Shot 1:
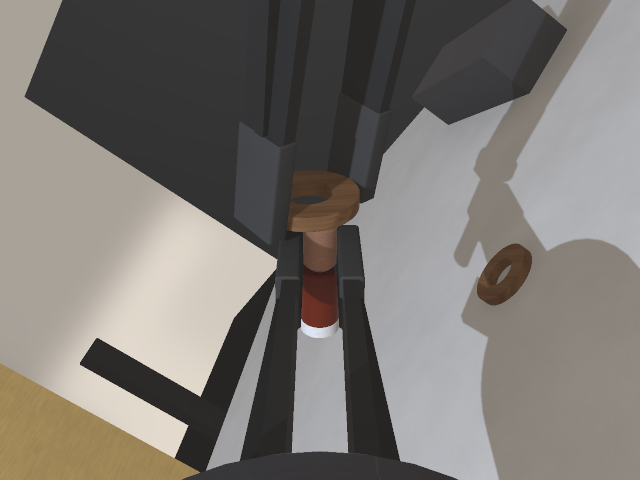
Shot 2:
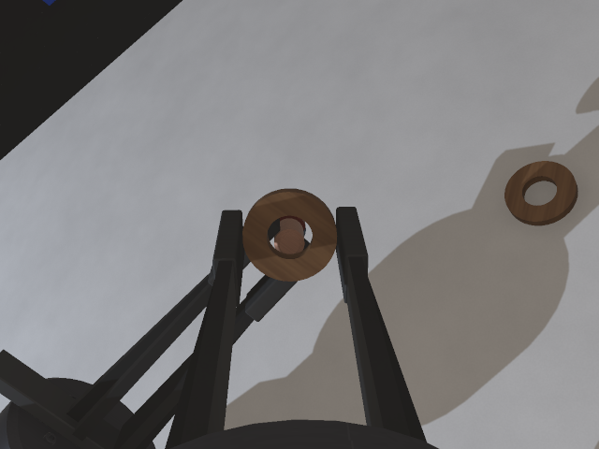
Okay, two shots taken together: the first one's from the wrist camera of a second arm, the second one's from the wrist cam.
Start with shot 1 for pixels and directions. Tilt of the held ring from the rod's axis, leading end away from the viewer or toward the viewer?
away
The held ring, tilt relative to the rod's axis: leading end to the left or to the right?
right
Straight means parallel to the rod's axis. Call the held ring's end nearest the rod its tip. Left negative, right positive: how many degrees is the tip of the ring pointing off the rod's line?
2°
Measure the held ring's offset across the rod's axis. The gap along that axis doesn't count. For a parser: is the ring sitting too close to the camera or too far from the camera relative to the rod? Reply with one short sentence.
It is too far from the camera.
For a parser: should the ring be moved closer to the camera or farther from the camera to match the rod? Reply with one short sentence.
It should be moved closer to the camera.
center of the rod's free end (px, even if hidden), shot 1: (320, 220)
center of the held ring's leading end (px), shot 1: (308, 206)
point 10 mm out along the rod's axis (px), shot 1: (320, 192)
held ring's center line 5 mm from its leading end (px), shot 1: (308, 193)
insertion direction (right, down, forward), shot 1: [0.00, 0.87, 0.50]
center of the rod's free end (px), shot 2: (289, 245)
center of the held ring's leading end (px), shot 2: (290, 232)
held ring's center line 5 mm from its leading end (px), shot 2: (289, 237)
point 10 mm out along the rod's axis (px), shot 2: (289, 255)
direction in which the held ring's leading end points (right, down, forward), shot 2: [0.02, -0.31, 0.95]
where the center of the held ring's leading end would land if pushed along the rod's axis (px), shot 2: (290, 230)
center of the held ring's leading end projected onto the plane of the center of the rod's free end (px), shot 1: (309, 214)
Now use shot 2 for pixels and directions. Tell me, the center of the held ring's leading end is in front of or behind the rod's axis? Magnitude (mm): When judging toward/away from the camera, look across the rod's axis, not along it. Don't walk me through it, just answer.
in front, 5.7 mm
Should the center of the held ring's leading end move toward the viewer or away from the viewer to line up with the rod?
away
